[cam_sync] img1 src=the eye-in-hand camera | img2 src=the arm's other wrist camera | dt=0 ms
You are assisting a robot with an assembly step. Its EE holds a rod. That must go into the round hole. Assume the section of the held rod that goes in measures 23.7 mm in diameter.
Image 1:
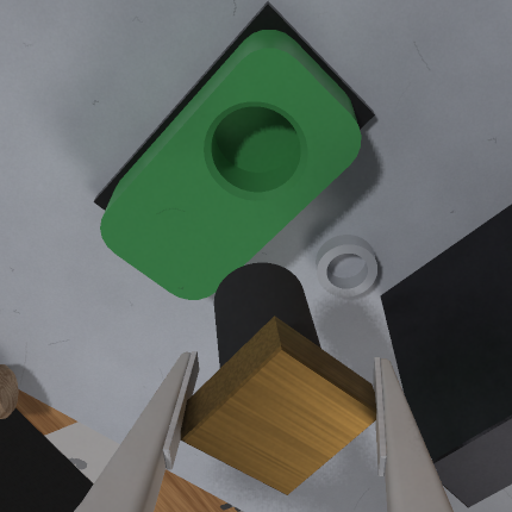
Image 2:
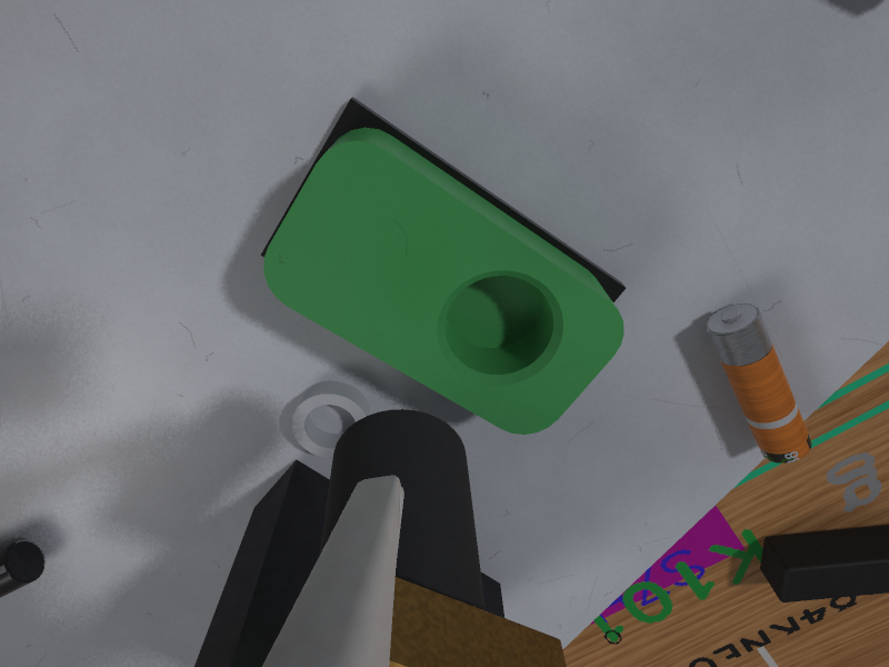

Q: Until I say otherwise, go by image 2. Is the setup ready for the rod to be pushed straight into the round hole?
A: Not yet. Tilt the rod's tail end 7 deg toward the viewer, pivoting on its tip. Move the rod 22.6 mm to the right and 3.0 mm toward the viewer. Then guide it straight in.

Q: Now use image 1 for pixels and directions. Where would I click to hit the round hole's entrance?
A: (256, 153)

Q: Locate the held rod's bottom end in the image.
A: (259, 302)

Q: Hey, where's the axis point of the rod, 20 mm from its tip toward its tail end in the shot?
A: (268, 347)

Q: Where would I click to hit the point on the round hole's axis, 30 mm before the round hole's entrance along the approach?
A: (254, 197)

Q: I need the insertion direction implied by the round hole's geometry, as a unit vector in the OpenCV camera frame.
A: [-0.08, -0.58, 0.81]

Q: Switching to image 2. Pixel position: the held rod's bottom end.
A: (400, 461)

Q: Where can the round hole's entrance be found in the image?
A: (500, 330)

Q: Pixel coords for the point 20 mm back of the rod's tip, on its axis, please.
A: (399, 554)

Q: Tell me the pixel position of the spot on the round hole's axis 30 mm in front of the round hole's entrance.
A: (515, 394)

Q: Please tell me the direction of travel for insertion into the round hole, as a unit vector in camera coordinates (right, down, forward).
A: [-0.02, -0.42, 0.91]

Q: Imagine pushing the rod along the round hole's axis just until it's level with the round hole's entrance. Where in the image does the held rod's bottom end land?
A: (408, 349)

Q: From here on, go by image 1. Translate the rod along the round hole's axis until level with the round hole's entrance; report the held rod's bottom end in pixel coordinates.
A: (261, 222)

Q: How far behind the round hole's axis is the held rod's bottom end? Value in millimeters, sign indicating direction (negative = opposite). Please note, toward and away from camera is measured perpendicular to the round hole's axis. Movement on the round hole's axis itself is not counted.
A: 22.6

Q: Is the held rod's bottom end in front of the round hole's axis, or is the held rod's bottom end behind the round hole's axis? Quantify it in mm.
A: 22.6 mm behind
